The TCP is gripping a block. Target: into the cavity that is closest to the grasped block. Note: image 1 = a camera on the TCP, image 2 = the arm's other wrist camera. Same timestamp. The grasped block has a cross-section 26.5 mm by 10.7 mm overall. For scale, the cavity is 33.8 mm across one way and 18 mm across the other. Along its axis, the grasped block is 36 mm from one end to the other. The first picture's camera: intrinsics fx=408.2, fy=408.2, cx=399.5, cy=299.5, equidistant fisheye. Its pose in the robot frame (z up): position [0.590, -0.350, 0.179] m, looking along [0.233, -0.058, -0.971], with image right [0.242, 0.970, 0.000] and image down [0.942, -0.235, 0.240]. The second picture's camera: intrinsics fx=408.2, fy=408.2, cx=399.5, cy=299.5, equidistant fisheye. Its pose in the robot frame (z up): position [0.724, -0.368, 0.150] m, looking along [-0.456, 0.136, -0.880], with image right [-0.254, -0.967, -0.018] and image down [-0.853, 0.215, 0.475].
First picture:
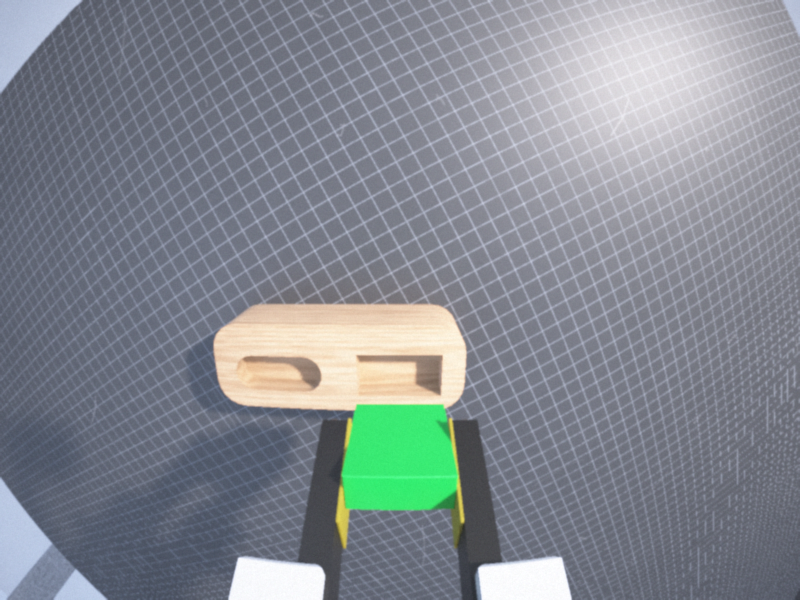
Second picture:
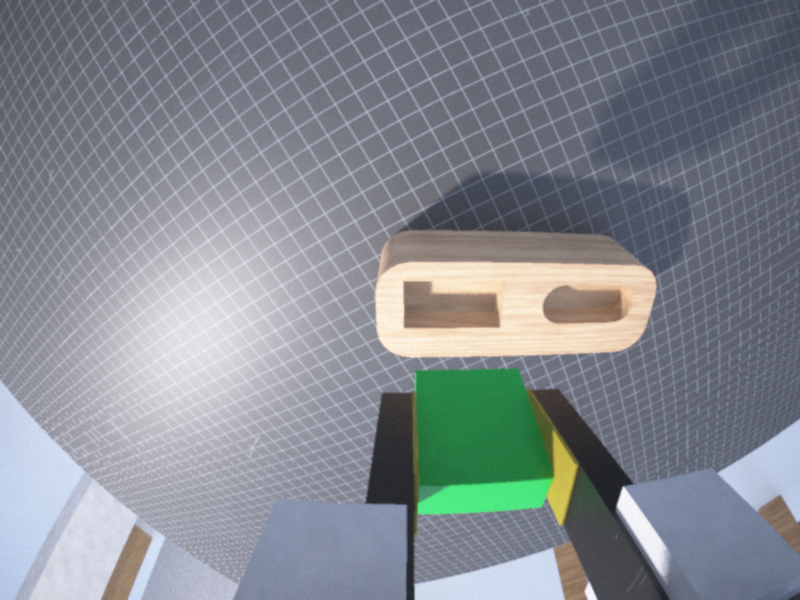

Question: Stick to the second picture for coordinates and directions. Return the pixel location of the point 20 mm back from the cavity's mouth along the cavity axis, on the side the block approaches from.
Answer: (460, 338)
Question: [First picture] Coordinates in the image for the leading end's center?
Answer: (400, 418)
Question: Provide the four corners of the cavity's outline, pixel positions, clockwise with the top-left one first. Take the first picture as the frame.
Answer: (355, 354), (442, 354), (441, 396), (357, 396)
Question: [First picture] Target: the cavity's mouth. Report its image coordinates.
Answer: (399, 376)
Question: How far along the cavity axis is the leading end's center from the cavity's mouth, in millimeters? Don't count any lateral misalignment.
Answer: 37.6 mm
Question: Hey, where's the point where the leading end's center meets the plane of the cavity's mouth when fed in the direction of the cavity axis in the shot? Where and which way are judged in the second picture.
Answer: (452, 312)
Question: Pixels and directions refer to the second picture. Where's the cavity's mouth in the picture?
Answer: (453, 305)
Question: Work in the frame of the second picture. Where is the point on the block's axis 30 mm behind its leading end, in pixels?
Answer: (481, 477)
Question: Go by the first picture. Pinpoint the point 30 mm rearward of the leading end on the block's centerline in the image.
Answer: (399, 480)
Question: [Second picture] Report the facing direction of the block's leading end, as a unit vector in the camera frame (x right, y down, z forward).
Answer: [0.02, -0.47, 0.88]
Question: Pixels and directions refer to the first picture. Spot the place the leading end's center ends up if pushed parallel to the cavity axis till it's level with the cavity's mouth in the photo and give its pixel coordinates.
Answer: (400, 370)
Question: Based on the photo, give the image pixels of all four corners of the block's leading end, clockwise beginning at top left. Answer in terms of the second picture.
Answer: (415, 369), (518, 367), (512, 398), (414, 400)
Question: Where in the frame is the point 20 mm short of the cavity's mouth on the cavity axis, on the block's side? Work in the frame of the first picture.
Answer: (399, 399)
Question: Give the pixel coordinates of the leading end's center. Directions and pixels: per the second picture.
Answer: (465, 384)
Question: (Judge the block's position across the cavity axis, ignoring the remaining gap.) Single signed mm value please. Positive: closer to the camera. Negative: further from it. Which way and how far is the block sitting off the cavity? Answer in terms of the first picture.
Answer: 2.7
